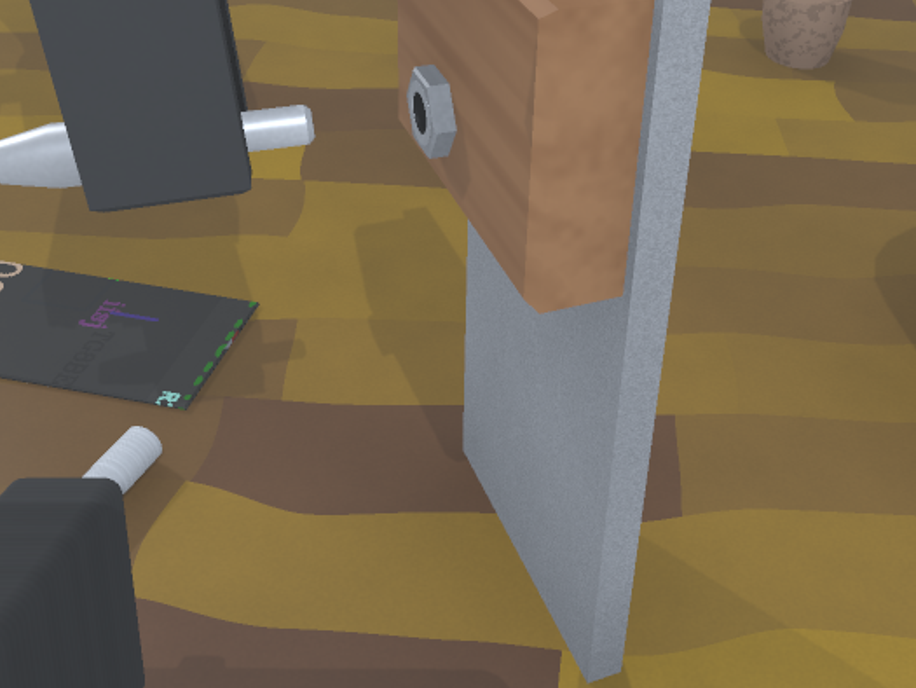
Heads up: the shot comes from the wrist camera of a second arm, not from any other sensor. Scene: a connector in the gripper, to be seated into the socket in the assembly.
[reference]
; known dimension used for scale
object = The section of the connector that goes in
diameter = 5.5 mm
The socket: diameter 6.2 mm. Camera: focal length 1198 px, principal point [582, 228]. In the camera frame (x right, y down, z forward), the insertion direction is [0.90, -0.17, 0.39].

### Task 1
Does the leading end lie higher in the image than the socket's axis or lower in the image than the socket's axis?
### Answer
higher

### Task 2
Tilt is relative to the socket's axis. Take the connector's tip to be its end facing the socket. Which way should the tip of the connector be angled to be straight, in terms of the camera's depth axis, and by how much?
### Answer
Away from the camera, 12°

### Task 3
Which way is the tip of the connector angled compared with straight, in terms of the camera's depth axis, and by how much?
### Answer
Toward the camera, 12°
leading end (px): [312, 123]
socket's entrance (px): [419, 113]
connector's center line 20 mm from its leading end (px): [162, 142]
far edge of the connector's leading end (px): [312, 123]
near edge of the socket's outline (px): [425, 112]
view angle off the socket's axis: 74 degrees
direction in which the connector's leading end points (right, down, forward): [0.97, -0.14, 0.20]

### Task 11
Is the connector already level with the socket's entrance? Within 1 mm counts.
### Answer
no
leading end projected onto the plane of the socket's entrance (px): [419, 108]
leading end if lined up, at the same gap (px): [313, 128]
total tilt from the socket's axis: 12 degrees
